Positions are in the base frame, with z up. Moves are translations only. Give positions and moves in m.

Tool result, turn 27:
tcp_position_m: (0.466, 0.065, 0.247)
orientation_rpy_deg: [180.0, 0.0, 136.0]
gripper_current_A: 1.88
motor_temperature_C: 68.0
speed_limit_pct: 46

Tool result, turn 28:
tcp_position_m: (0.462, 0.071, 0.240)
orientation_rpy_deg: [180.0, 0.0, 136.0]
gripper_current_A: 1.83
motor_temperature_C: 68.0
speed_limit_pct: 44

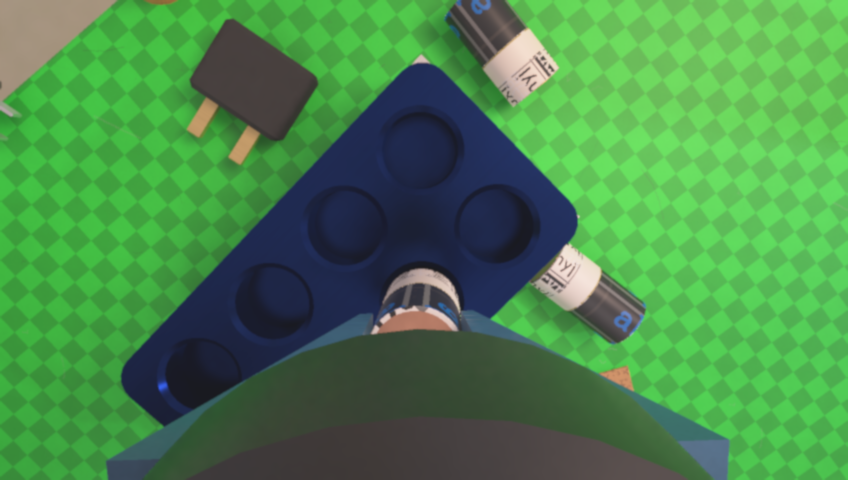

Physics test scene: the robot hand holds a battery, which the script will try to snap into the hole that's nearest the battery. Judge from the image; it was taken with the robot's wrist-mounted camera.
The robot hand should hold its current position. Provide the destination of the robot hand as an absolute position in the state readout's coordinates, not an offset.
(0.462, 0.071, 0.240)
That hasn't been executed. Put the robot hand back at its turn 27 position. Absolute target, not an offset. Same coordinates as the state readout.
(0.466, 0.065, 0.247)
